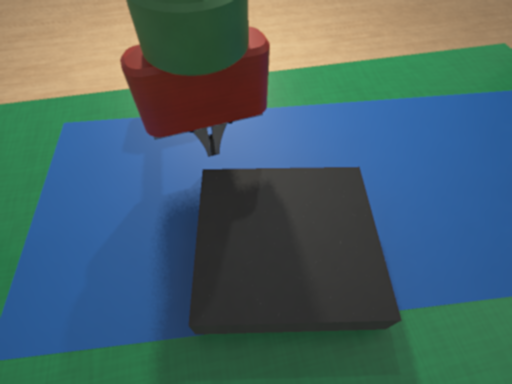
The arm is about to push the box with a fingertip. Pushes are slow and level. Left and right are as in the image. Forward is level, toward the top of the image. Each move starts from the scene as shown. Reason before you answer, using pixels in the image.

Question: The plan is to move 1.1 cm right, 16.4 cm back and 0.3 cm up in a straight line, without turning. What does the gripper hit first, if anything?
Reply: Path of the gripper's tip: (213, 152) to (210, 325)
Height above the table: 2.0 cm to 2.3 cm
After 2.4 cm, a finger hits the box at (205, 169).
Answer: The box

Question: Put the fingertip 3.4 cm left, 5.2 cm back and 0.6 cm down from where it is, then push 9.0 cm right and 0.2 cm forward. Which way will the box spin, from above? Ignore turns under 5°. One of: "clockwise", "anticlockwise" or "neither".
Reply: Center of mass: (285, 242)
Path: (172, 199) to (269, 197)
Looking along the push, its line passes 4.7 cm left of the center of mass.
Pushing on the left turns it clockwise.
Answer: clockwise

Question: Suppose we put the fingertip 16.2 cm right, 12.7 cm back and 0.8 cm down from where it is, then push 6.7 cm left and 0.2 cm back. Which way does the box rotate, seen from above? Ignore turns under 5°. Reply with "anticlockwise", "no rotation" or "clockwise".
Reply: Center of mass: (285, 242)
Path: (402, 279) to (320, 281)
Looking along the push, its line passes 3.4 cm left of the center of mass.
Pushing on the left turns it clockwise.
Answer: clockwise
